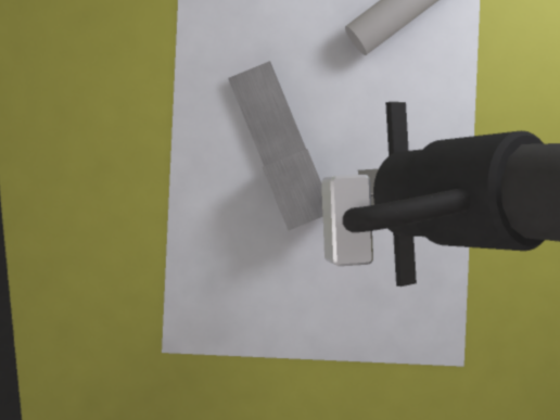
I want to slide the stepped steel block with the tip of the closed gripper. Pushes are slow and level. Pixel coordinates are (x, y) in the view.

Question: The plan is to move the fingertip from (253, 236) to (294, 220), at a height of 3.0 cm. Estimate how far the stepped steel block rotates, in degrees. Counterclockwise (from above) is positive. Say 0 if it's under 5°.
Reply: 18

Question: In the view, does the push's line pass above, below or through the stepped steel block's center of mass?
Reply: Below it

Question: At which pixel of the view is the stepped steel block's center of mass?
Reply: (290, 171)

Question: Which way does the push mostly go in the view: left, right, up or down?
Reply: right
